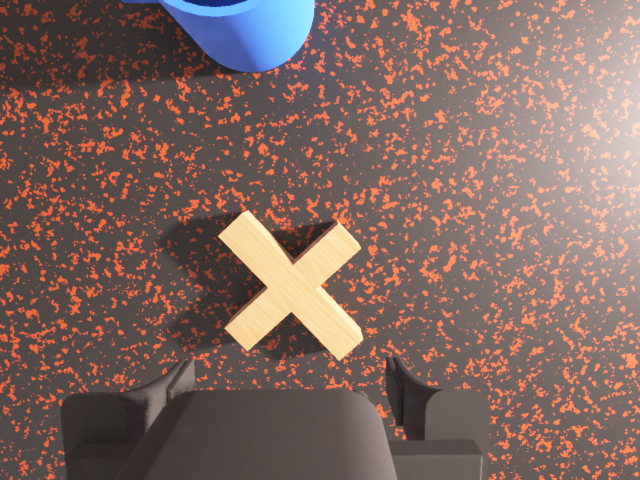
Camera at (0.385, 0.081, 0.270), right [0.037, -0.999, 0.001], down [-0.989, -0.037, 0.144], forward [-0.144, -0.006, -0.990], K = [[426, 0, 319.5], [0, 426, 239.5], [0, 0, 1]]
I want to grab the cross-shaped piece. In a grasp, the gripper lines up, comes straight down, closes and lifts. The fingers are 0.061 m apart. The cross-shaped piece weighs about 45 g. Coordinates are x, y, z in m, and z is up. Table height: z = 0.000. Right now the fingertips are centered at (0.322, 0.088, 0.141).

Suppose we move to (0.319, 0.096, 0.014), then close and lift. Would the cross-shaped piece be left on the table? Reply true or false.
false

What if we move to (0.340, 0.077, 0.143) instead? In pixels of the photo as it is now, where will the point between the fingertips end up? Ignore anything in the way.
(328, 323)

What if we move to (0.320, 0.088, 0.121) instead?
(293, 355)
